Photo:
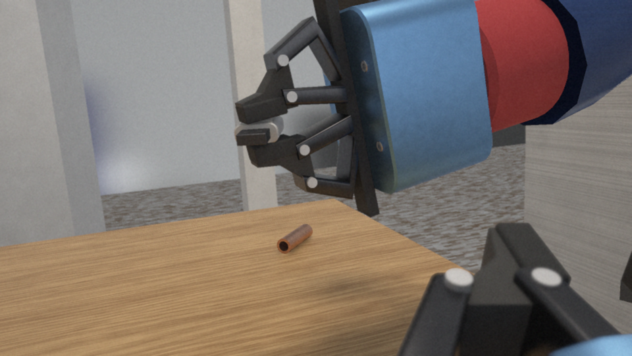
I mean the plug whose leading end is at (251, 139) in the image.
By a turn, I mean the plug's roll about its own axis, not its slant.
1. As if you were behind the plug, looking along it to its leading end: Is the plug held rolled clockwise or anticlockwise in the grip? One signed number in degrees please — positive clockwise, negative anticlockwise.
-9

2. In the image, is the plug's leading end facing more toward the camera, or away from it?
Toward
